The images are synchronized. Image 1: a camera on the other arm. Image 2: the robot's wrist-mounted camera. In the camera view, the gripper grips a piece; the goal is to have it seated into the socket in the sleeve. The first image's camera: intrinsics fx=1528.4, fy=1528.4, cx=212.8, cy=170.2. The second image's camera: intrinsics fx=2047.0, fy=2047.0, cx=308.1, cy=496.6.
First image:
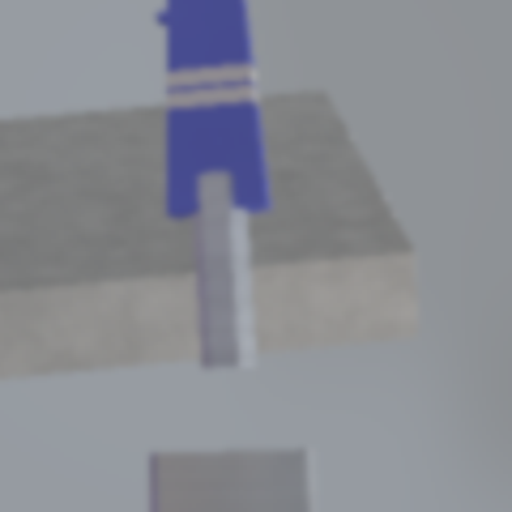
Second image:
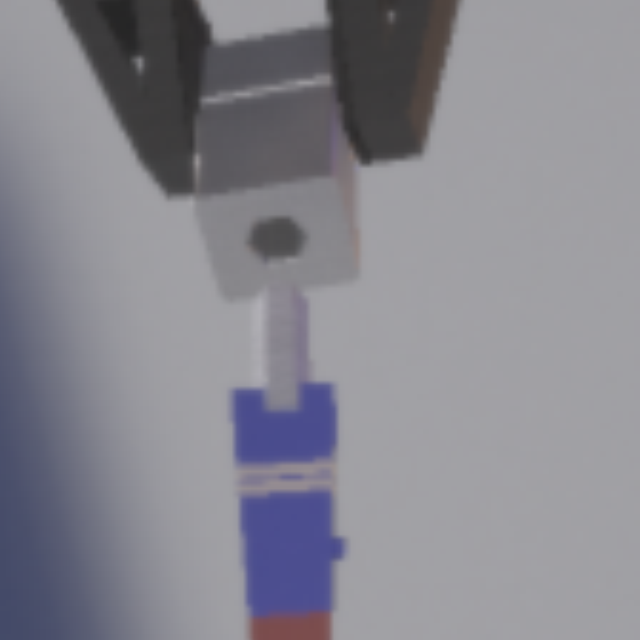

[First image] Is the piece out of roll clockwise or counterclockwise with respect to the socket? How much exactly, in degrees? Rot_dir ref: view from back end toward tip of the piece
Unclear from this view: somewhere between 14 deg clockwise and 18 deg counterclockwise. I'd look again from closer, or from another side.
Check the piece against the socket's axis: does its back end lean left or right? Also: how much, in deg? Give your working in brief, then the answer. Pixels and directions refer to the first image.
Tip at [229, 368]
30 mm back along its center line: [206, 11]
If it were straight, that would be at [218, 12]
The difference has a component of 11.7 px left
At about 11.81 px/mm, that's 11.7 / 11.81 = 1.0 mm
Its back end leans asin(1.0 / 30) = 2° that way, so its tip points right
Answer: left, 2 deg
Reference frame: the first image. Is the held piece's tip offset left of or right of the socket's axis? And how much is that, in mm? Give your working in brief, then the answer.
Tip at [229, 368], socket at [232, 452]
Gap along the axis ≈ 6.7 mm
Pushed straight in, it lands at [231, 452]
Its miss has a component of 0.5 px left
Scale that way ≈ 12.54 px/mm
Offset = 0.5 / 12.54 = 0.0 mm
Answer: 0.0 mm
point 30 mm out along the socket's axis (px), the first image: [221, 86]
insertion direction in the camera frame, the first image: [0.03, 0.98, -0.20]
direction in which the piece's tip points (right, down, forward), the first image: [0.06, 0.98, -0.18]
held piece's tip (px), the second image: [280, 300]
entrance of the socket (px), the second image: [277, 240]
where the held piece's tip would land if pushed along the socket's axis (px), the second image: [281, 250]
